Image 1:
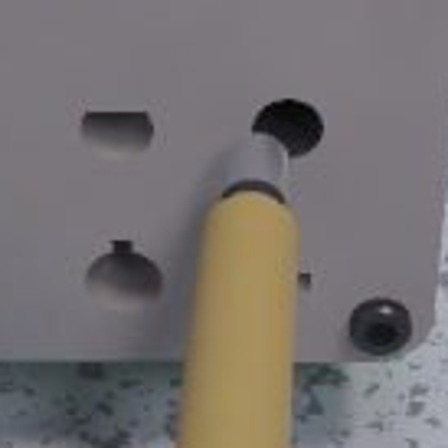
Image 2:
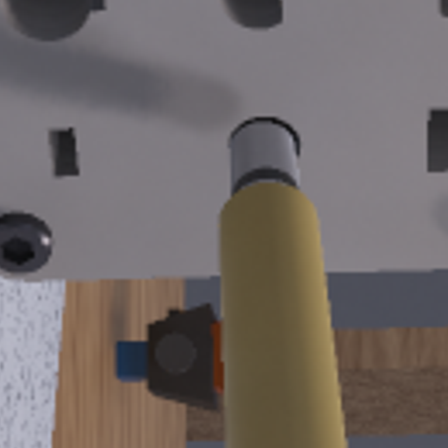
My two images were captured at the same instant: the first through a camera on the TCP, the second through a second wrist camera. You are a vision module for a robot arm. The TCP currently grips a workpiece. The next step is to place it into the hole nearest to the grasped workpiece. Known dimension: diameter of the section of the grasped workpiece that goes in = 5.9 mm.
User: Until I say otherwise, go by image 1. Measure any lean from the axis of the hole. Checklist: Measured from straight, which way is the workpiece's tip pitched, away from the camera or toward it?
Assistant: The tip is pitched 2.1° away from the camera.
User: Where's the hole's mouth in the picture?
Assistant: (287, 129)
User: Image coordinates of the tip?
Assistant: (257, 158)
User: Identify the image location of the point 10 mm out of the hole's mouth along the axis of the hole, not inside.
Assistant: (291, 192)
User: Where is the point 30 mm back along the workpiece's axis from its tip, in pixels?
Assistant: (238, 373)
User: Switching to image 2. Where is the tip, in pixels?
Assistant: (261, 148)
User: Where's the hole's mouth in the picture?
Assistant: (264, 146)
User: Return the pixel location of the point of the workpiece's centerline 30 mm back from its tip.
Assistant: (279, 362)
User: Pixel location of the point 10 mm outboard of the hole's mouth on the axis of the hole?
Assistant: (266, 213)
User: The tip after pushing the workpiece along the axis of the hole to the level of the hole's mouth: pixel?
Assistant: (261, 120)
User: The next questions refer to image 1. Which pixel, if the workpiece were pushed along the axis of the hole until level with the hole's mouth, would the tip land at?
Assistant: (256, 130)
